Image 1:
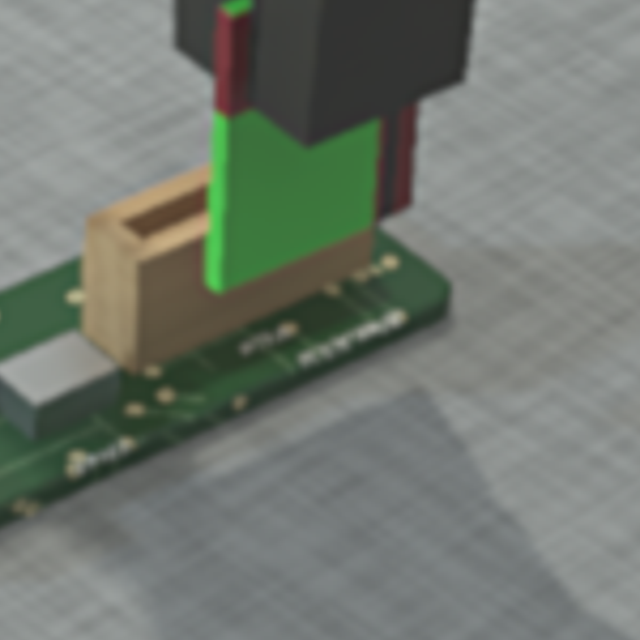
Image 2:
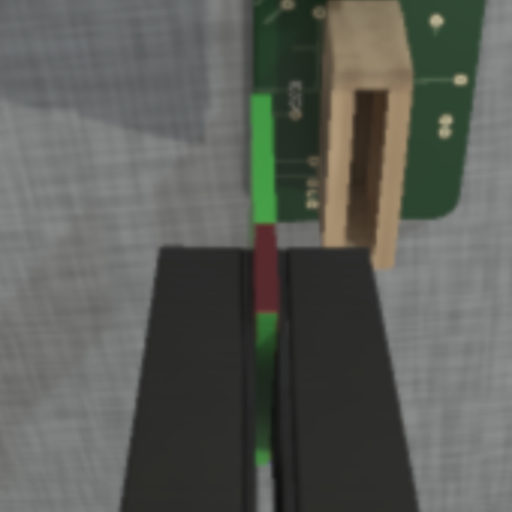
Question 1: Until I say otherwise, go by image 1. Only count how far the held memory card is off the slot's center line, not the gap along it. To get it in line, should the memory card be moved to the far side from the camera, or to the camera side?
To the far side from the camera, 9.5 mm.

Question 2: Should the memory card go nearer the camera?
No

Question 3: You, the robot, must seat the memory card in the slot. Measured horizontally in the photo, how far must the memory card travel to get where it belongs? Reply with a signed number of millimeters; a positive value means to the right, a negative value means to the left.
-7.8 mm

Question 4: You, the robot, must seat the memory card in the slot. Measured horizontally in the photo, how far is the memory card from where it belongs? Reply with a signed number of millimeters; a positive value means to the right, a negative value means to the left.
+7.8 mm

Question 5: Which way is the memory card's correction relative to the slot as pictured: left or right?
Left
